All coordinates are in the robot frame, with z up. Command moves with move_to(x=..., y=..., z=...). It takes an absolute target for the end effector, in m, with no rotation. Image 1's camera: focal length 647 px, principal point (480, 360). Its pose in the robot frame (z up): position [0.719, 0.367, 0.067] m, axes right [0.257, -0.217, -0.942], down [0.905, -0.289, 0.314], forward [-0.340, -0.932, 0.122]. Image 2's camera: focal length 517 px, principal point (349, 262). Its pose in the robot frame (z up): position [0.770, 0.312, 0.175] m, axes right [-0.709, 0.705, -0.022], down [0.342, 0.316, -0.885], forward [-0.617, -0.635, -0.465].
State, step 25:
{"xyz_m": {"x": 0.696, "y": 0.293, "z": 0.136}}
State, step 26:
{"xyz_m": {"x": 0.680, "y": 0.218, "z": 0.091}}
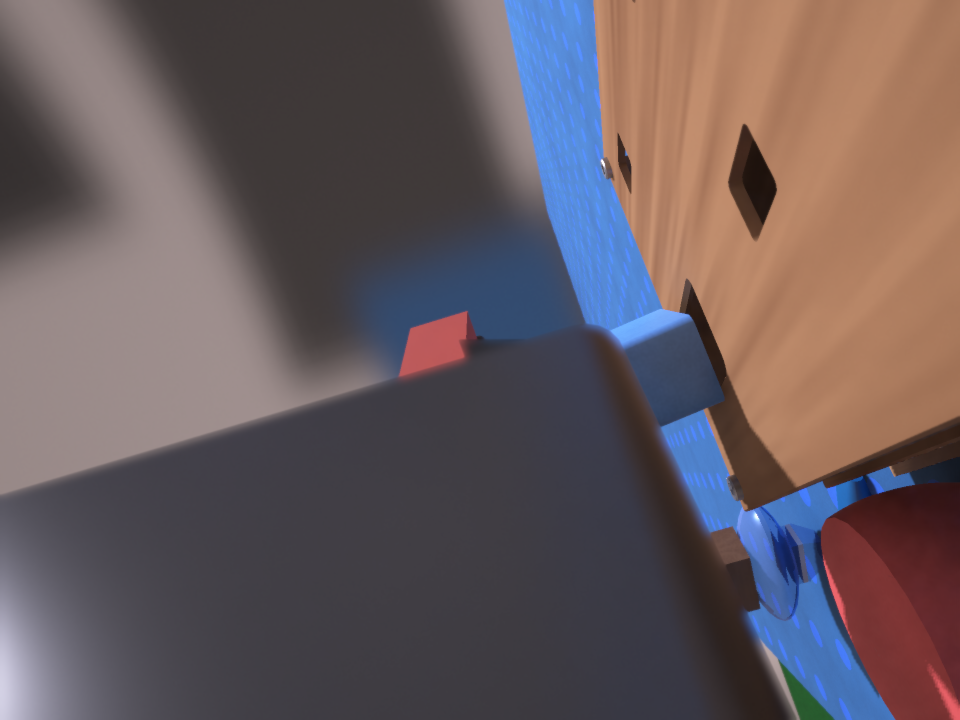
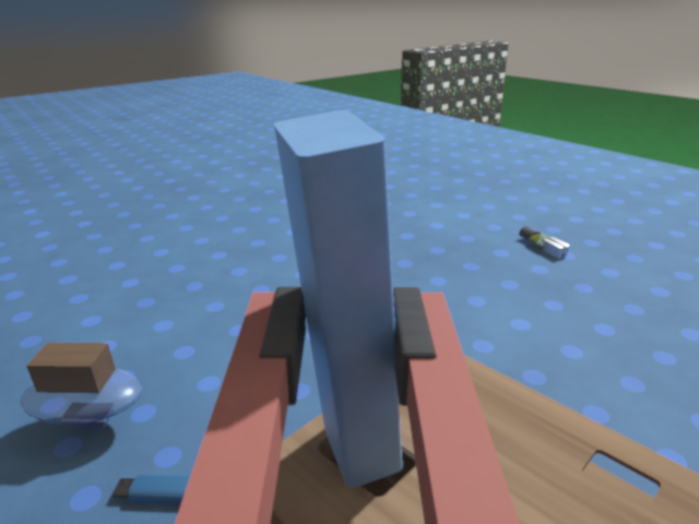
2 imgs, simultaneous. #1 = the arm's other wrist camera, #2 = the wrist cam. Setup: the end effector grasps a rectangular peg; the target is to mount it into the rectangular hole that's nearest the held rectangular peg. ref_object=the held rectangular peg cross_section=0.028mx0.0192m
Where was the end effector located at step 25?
{"x": 0.696, "y": 0.293, "z": 0.136}
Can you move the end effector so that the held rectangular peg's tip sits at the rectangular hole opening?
move_to(x=0.680, y=0.221, z=0.089)
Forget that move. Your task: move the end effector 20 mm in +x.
move_to(x=0.700, y=0.218, z=0.091)
